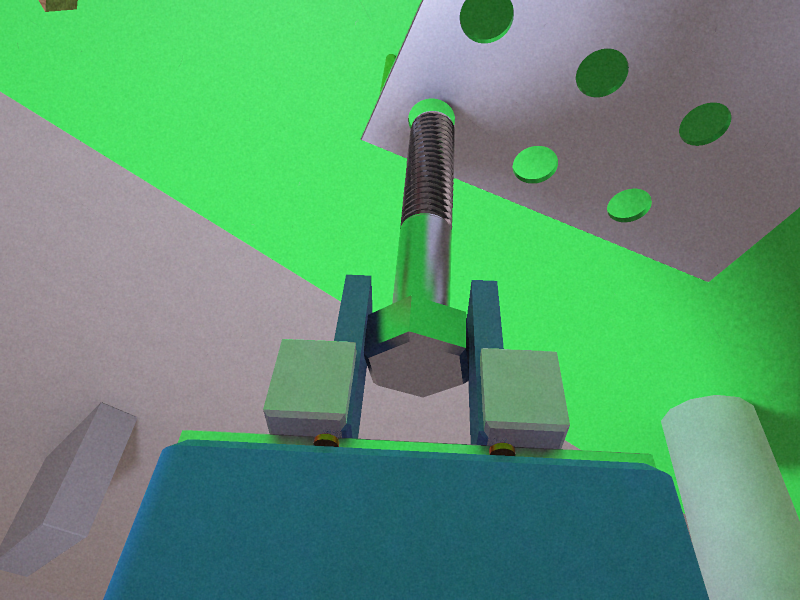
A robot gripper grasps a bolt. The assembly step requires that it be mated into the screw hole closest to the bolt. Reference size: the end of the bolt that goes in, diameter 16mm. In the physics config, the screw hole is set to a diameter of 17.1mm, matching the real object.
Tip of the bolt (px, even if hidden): (432, 129)
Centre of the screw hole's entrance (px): (431, 120)
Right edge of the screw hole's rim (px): (454, 121)
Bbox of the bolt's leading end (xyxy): [412, 111, 453, 146]
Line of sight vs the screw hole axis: 30.1°
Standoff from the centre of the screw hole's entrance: 8.3 mm
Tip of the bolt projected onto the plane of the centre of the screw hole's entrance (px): (433, 117)
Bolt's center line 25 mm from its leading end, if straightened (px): (430, 170)

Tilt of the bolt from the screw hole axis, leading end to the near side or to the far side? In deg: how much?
Near side, 3.5°

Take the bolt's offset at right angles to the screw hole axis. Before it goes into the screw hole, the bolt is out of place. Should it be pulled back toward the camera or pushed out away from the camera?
Pushed out

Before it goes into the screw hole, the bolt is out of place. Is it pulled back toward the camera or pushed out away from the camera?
Pulled back
